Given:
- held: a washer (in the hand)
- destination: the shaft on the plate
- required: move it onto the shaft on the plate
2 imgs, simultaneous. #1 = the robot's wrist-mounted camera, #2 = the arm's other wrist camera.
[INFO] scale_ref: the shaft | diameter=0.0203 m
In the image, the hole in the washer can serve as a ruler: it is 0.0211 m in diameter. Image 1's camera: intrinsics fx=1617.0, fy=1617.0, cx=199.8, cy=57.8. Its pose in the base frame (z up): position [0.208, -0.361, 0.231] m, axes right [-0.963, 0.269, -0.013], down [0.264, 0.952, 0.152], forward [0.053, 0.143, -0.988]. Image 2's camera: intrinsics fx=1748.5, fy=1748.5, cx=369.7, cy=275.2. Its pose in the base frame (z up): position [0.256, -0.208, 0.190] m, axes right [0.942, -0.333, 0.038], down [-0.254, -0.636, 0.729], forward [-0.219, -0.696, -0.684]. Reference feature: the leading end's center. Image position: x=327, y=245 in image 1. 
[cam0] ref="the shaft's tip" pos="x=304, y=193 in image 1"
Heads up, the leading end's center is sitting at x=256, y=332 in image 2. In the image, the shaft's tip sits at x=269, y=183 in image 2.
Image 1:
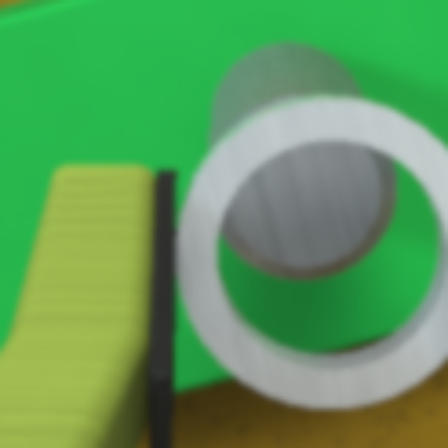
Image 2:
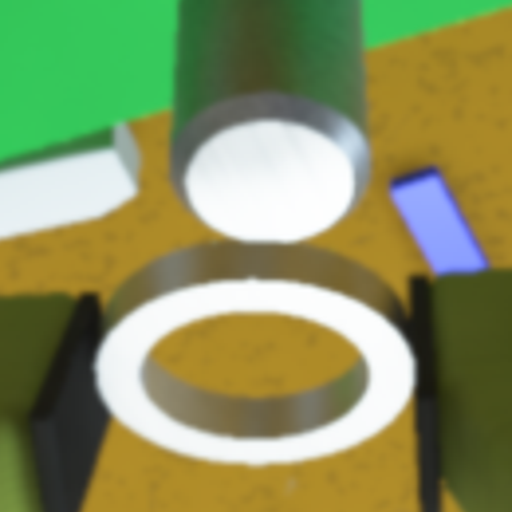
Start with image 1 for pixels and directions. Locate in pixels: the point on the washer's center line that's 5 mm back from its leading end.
x=331, y=254
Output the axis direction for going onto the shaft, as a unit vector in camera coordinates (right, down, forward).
[0.01, -0.15, 0.99]
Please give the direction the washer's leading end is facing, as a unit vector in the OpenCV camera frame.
[0.00, -0.06, 1.00]
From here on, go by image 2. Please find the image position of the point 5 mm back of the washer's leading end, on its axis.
x=255, y=377
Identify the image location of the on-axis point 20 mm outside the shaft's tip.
x=269, y=334
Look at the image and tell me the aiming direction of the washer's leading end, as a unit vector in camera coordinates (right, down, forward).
[-0.03, -0.79, 0.61]
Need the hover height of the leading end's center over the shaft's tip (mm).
19.9 mm
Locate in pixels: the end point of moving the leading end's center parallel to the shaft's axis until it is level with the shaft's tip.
x=257, y=182
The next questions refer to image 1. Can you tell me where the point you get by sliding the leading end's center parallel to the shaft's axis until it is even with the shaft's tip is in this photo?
x=315, y=195
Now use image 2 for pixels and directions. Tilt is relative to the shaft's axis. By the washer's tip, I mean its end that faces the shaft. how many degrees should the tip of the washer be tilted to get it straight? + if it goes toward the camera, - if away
-5°
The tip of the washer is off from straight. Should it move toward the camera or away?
away
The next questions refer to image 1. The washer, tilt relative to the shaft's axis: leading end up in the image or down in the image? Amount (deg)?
down, 5°
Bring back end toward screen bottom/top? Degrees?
Toward screen bottom, 5°
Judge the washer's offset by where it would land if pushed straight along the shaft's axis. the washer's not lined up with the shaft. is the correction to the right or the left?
to the left
